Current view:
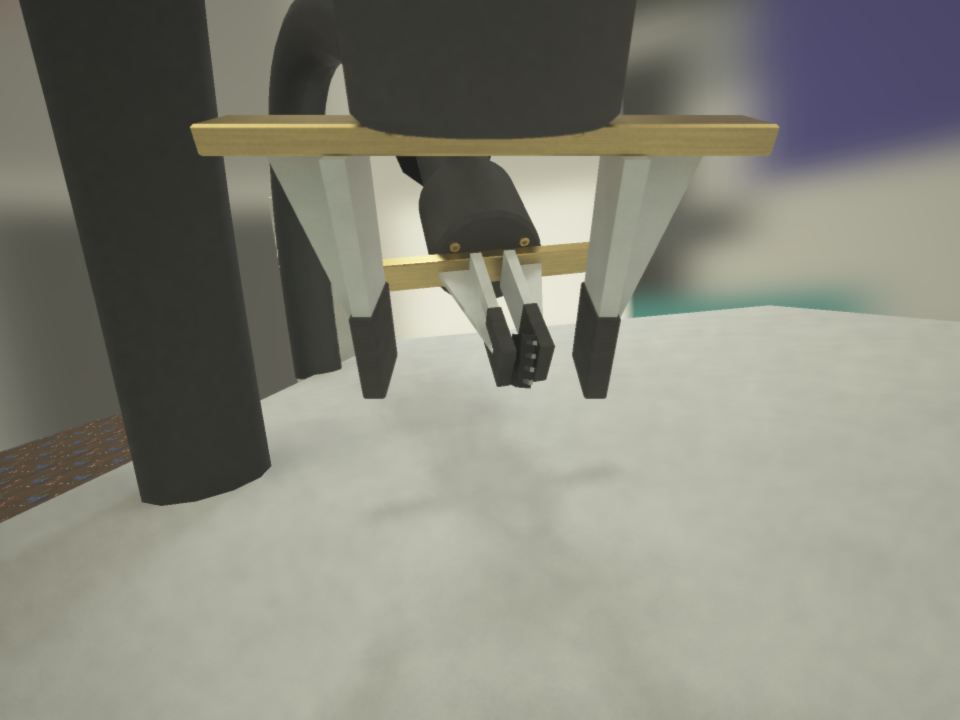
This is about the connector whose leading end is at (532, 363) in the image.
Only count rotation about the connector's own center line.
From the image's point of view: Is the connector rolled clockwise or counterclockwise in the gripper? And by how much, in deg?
clockwise, 13°

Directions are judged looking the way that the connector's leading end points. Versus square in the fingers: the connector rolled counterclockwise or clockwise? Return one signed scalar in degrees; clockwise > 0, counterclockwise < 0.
-13

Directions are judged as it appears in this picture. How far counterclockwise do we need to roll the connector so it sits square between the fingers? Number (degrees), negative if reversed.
13

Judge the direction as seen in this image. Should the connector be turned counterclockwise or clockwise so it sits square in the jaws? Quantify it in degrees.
counterclockwise, 13°
